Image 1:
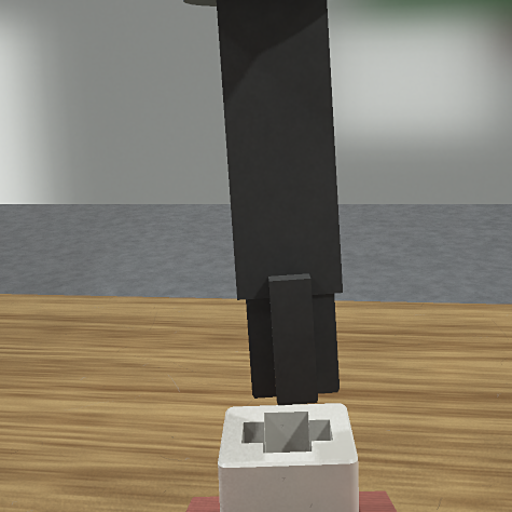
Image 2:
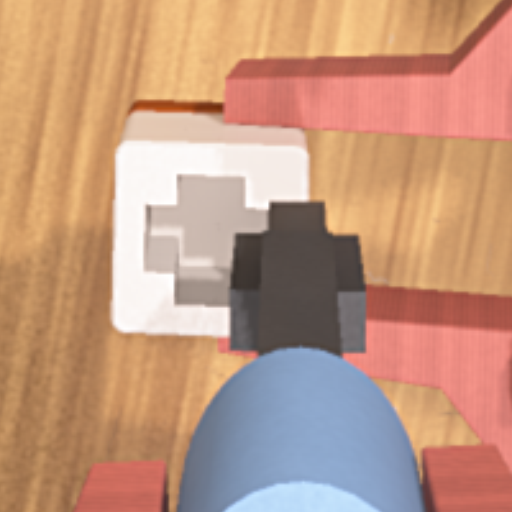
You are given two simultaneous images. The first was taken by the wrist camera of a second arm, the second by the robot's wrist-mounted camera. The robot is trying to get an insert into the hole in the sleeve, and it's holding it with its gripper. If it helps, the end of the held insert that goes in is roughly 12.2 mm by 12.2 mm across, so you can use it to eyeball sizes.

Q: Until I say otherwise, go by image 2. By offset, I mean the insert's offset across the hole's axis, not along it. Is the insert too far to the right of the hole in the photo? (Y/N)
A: Y
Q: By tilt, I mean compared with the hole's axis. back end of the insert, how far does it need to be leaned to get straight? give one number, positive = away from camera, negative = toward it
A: -2°
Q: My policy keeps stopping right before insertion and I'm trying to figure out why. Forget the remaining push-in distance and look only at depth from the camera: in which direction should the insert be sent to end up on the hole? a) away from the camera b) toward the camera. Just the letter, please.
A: a
